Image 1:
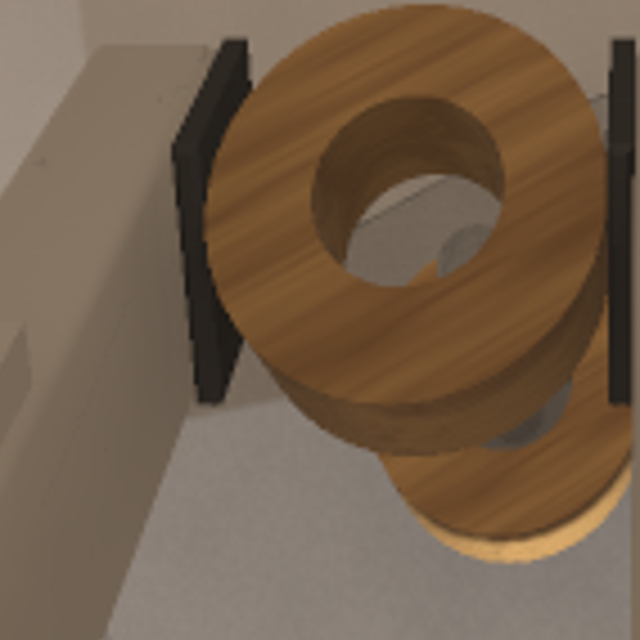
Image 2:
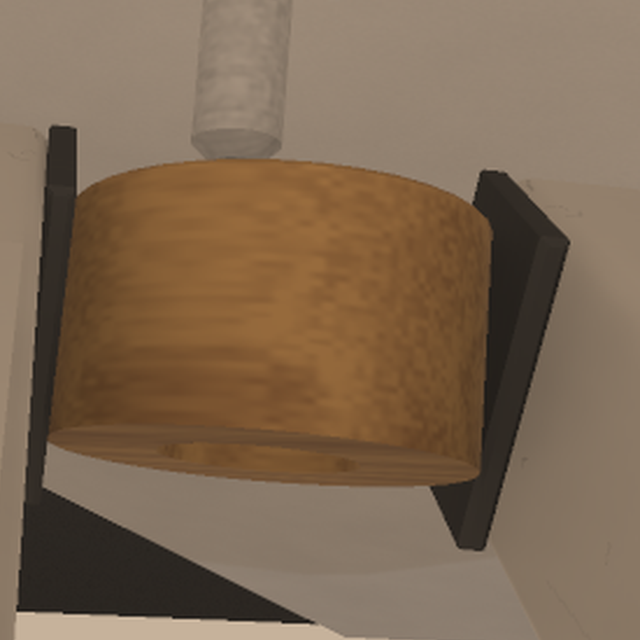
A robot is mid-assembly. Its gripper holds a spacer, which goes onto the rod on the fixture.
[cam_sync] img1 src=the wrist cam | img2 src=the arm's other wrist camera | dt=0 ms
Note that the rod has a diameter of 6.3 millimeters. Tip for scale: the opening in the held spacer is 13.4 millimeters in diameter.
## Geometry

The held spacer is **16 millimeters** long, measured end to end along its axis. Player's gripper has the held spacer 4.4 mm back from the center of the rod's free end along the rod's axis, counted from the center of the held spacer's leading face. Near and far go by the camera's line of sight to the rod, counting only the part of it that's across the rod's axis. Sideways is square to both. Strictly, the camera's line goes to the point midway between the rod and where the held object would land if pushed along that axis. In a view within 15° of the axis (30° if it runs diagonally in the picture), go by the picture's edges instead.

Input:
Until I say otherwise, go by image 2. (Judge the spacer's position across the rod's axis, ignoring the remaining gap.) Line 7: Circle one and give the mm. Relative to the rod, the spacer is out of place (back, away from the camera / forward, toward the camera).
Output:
Forward, toward the camera, 1 mm
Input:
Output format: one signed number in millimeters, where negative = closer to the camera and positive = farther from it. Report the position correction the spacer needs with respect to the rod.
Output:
1
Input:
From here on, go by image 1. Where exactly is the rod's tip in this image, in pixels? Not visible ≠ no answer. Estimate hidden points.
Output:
(474, 257)
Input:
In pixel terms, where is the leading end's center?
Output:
(432, 259)
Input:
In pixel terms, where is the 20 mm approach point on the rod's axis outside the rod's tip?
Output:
(450, 167)
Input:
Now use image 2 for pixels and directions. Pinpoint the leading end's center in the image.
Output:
(274, 225)
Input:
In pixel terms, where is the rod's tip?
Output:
(234, 164)
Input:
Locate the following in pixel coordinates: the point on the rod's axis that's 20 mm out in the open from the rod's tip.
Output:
(211, 452)
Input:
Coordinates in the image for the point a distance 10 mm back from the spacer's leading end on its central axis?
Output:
(263, 371)
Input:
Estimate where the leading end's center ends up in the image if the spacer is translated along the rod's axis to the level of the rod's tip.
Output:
(279, 161)
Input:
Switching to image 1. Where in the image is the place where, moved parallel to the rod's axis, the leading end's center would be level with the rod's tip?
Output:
(438, 277)
